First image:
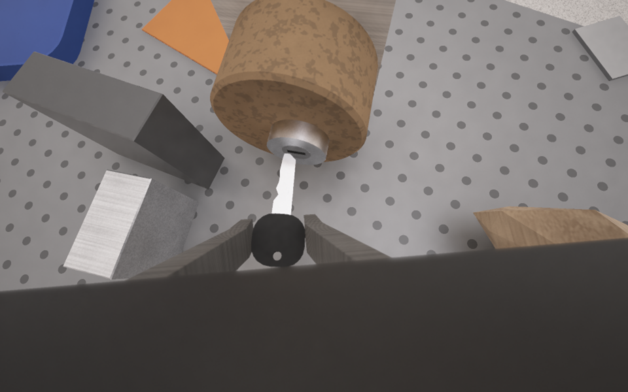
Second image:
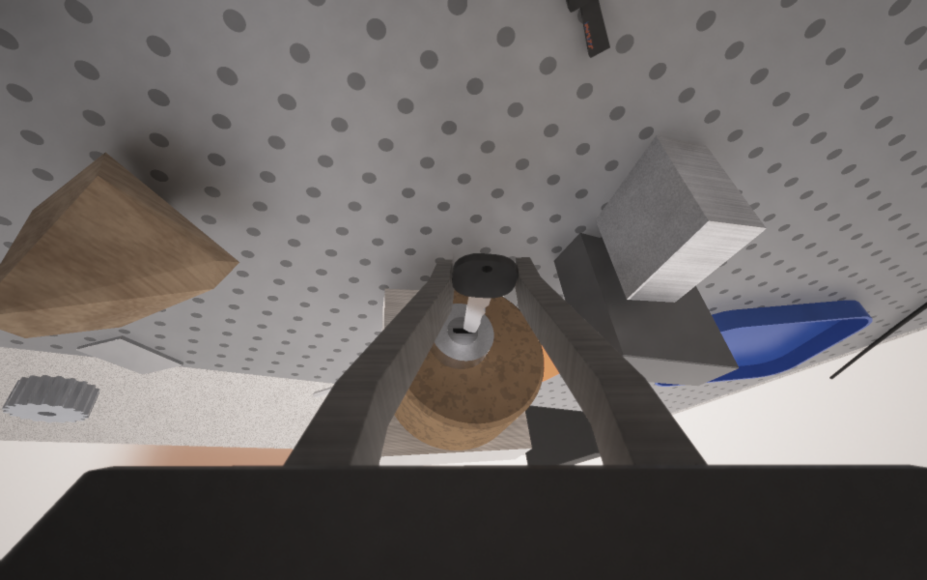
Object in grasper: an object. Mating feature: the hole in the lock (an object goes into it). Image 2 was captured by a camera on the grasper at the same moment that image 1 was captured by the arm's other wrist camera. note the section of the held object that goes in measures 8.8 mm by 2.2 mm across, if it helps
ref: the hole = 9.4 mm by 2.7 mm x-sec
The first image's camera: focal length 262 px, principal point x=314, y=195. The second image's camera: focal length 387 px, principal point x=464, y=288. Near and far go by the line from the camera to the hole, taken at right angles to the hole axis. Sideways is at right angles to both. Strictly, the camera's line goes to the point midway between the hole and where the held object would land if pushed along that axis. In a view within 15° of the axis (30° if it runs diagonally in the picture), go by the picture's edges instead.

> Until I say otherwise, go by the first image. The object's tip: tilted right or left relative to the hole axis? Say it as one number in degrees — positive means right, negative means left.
-7.5

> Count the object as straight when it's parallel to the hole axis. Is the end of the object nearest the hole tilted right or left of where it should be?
left

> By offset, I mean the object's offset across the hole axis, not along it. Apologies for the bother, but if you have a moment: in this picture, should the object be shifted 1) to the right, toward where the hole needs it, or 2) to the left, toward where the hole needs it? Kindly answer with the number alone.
1

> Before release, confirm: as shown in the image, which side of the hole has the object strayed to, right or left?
Left

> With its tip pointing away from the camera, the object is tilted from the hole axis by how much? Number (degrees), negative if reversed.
2.8

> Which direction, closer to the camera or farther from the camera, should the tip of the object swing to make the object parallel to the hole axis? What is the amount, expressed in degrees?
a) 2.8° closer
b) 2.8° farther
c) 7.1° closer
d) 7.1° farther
a

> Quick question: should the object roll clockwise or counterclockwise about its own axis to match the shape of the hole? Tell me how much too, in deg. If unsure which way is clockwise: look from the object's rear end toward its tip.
6.7° counterclockwise

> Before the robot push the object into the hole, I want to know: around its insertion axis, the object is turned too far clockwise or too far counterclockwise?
Too far clockwise

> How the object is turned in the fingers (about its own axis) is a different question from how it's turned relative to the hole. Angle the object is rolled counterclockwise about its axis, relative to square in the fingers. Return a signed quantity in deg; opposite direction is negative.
-0.8

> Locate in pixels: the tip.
x=287, y=154

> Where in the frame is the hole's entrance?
x=296, y=152

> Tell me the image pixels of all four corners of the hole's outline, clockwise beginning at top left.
x=286, y=149, x=305, y=152, x=305, y=155, x=287, y=152

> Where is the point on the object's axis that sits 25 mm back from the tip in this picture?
x=282, y=202

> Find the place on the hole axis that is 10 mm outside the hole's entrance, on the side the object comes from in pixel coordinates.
x=291, y=170

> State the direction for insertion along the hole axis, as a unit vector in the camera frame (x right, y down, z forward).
[0.20, -0.95, 0.26]

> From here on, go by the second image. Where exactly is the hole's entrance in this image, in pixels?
x=462, y=330

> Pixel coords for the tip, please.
x=472, y=330

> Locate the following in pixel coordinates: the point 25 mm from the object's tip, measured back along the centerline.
x=478, y=301

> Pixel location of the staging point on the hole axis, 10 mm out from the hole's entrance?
x=467, y=320

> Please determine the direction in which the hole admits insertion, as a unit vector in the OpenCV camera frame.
[-0.22, 0.57, 0.79]

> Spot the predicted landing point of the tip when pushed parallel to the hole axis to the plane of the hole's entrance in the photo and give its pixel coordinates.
x=471, y=332

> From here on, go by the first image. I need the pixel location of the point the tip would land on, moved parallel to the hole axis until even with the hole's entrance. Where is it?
x=288, y=150
